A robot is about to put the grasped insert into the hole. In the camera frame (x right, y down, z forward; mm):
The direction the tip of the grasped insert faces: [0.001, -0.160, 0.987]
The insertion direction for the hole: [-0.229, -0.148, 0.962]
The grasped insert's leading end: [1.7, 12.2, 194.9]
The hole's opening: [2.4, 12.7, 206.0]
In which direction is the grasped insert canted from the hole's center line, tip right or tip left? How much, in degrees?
13 degrees right
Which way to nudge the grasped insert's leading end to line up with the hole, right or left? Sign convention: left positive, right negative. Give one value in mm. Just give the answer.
-3.2
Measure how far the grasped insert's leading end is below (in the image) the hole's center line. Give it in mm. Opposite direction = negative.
-2.2
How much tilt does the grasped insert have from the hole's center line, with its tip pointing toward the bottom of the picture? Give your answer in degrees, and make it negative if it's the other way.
0
